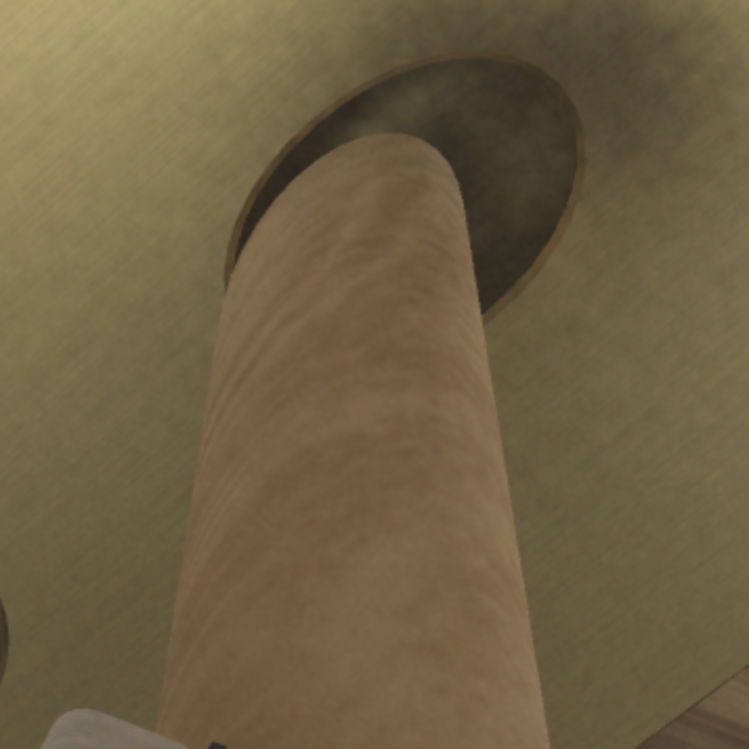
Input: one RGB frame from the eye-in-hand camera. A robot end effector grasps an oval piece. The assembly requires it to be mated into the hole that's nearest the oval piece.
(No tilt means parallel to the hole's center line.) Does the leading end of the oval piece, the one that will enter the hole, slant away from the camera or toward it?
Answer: toward

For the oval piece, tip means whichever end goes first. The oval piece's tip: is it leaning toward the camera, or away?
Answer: toward

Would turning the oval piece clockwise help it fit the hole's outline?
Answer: Yes.

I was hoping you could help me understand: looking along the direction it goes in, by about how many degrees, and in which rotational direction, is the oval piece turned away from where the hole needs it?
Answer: 21.7° counterclockwise

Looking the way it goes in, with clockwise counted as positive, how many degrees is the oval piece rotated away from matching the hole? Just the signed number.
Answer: -21.7

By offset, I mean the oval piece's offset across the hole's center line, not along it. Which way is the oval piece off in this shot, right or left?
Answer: It's off to the left.

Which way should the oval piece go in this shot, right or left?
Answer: It should go right.

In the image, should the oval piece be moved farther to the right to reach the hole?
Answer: Yes

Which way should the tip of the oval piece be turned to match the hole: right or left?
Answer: Right

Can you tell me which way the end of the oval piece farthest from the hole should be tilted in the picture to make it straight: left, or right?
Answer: Left

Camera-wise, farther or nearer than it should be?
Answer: Farther

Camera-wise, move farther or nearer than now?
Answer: Nearer

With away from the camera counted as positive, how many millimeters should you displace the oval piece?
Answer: -5.4 mm
